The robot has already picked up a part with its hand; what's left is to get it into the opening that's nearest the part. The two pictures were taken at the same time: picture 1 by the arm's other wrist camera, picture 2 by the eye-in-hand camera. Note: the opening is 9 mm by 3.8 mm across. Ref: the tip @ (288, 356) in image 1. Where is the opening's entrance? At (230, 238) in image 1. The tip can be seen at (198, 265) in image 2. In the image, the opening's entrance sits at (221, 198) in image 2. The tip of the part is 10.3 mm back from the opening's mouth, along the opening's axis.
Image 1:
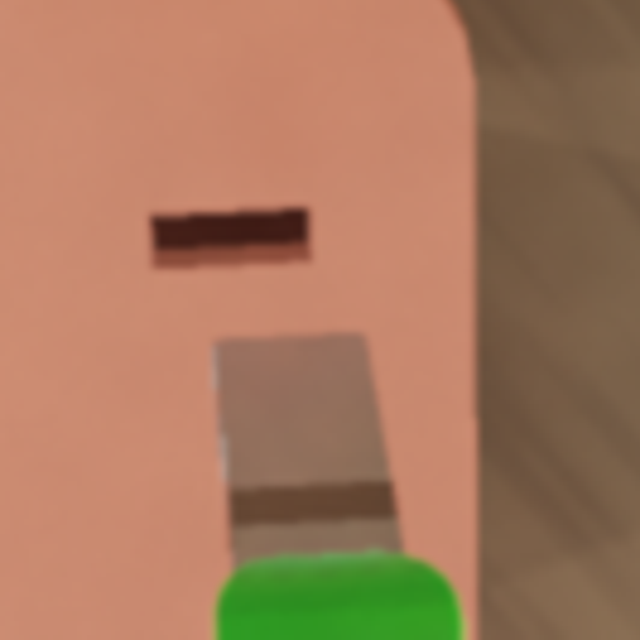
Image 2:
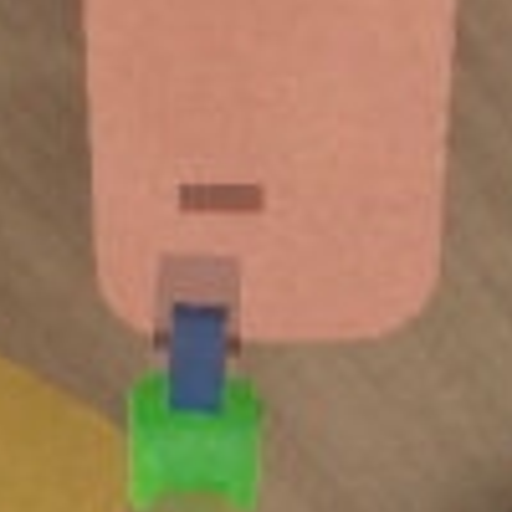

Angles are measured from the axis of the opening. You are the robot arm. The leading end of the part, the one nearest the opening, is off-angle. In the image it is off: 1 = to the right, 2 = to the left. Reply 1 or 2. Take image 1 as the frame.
2
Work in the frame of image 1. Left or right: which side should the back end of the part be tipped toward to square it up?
Left
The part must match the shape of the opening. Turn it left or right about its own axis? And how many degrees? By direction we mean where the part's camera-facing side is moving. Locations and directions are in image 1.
2° left
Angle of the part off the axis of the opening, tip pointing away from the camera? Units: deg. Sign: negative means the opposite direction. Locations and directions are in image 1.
0
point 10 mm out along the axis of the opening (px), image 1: (237, 357)
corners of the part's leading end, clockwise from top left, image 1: (215, 338), (361, 331), (360, 373), (216, 381)
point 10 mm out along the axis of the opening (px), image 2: (225, 261)
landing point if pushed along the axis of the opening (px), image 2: (195, 200)
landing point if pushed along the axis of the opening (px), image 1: (279, 233)
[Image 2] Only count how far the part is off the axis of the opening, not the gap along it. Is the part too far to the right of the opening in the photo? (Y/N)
N
